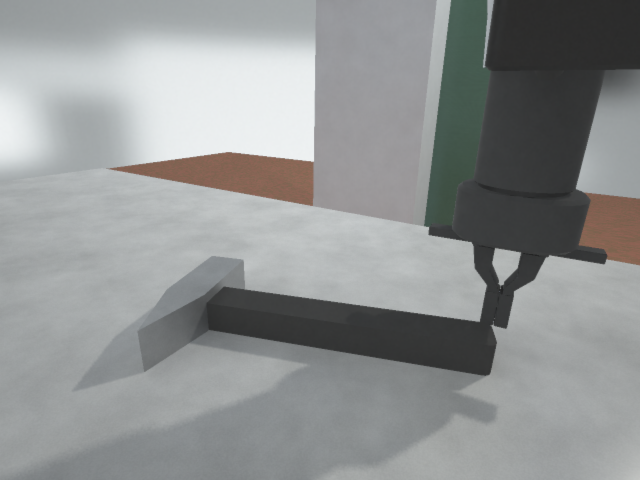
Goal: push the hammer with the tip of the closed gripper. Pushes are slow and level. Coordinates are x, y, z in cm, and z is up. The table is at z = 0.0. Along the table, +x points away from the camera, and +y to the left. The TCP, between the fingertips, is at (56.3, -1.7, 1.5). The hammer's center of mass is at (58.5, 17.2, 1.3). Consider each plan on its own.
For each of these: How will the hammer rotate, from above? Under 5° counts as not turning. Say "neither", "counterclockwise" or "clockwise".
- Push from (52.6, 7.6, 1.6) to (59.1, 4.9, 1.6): counterclockwise
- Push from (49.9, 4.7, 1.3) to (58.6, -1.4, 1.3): counterclockwise
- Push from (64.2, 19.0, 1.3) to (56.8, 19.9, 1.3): neither
